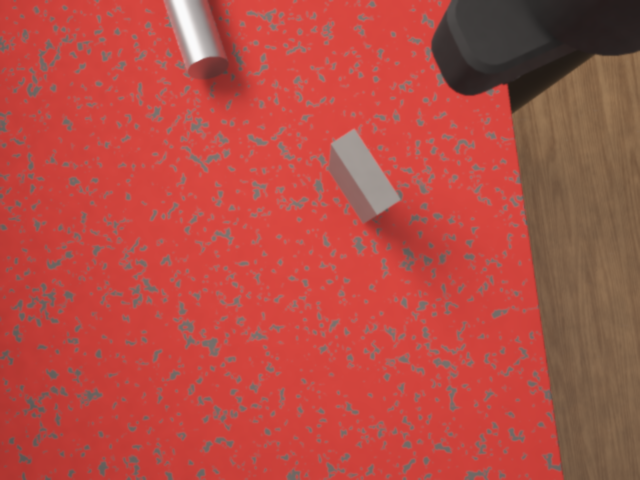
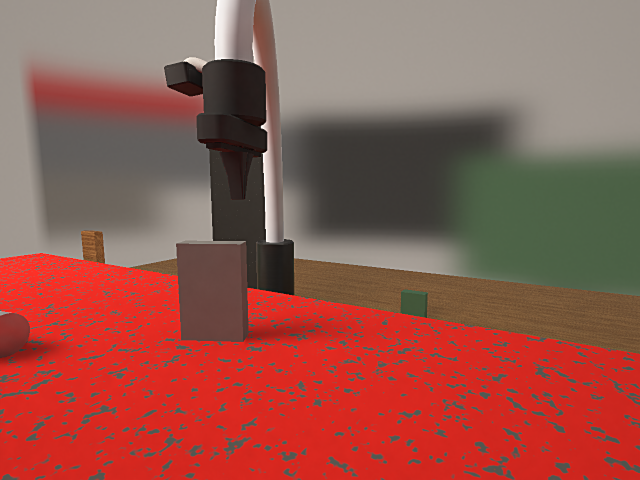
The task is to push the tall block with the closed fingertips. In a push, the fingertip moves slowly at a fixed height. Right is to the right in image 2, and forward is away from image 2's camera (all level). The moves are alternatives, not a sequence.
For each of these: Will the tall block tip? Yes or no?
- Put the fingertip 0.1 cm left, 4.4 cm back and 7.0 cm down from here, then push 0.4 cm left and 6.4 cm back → Yes
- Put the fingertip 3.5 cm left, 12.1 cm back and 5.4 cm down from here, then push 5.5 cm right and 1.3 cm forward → Yes
